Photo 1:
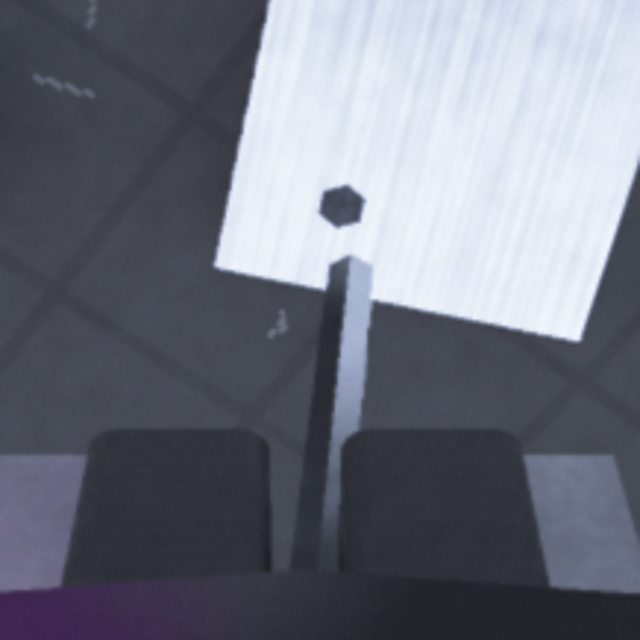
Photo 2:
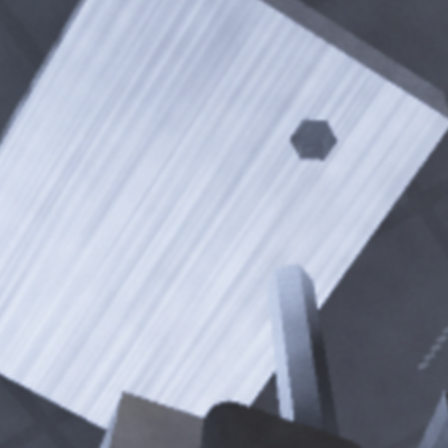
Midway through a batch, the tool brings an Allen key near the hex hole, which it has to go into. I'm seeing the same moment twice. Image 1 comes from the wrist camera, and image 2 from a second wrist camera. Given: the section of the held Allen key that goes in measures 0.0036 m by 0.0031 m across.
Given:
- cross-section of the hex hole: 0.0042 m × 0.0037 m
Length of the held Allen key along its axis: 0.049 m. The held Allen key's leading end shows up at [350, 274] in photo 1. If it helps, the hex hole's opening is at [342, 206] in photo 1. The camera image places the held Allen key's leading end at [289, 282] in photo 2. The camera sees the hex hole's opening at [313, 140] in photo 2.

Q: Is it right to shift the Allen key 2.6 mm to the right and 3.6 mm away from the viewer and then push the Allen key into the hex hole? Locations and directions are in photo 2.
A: Not yet. That move goes the wrong way. Tilt the Allen key's tail end 2.5 deg to the left, pivoting on its leading end. Turn it 12.0 deg clockwise, as seen from its tail end. Move the Allen key 2.6 mm to the right and 3.6 mm toward the viewer. Then guide it straight in.
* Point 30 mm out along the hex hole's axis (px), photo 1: [335, 394]
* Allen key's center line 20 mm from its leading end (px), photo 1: [334, 429]
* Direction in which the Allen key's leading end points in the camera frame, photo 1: [0.07, -0.49, 0.87]
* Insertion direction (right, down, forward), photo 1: [0.03, -0.48, 0.88]
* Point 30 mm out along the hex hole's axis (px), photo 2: [326, 291]
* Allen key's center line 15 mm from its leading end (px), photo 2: [303, 377]
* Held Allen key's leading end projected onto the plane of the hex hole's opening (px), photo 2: [286, 180]
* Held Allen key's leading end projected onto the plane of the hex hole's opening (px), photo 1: [353, 158]

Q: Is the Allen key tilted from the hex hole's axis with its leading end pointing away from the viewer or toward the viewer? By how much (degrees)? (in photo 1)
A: 1.1 deg toward
